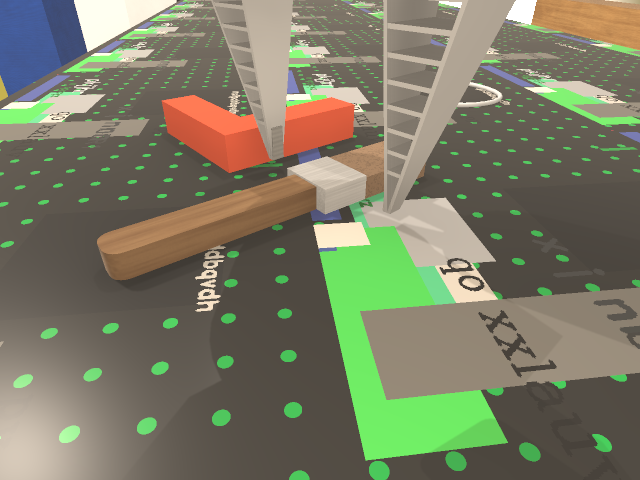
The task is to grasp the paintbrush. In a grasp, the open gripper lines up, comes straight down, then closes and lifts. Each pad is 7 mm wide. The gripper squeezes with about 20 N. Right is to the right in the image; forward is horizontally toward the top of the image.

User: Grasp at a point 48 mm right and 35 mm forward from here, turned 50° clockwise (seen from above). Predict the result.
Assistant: It slips out as the fingers close.
